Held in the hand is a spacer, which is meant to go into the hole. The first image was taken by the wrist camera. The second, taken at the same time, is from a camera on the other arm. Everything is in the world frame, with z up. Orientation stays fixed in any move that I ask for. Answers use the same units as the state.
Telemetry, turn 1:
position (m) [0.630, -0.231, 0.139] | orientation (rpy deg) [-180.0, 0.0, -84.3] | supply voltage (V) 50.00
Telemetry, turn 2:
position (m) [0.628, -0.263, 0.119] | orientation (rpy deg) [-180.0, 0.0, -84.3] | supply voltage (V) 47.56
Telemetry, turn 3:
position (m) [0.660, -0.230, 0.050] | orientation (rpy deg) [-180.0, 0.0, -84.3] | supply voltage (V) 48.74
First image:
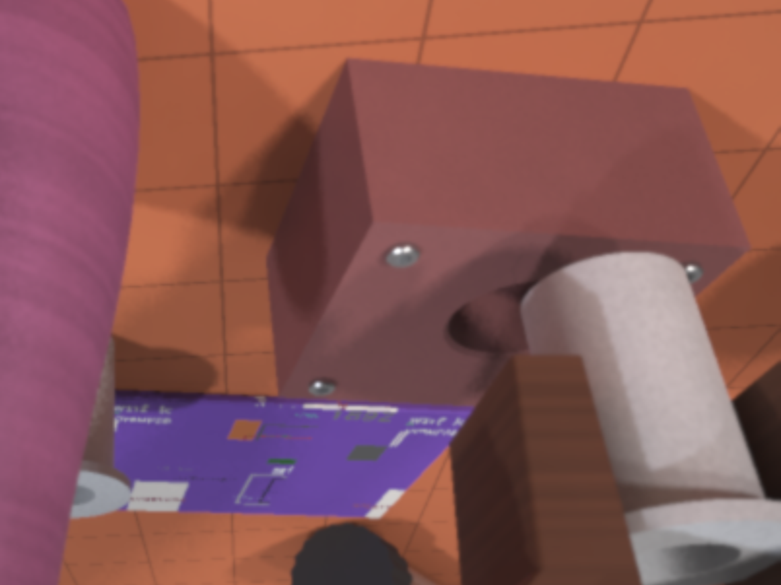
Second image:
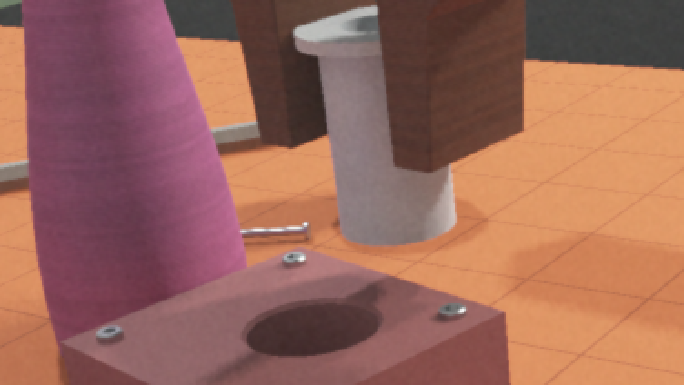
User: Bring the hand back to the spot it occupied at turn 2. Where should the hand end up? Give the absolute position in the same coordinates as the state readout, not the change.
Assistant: [0.628, -0.263, 0.119]
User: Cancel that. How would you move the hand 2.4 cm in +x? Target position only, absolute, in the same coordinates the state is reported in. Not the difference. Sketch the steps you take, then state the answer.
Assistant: Now at [0.660, -0.230, 0.050]
Move by [0.024, 0.000, 0.000]
x: 0.660 + 0.024 = 0.684
y: -0.230 + 0.000 = -0.230
z: 0.050 + 0.000 = 0.050
Answer: [0.684, -0.230, 0.050]
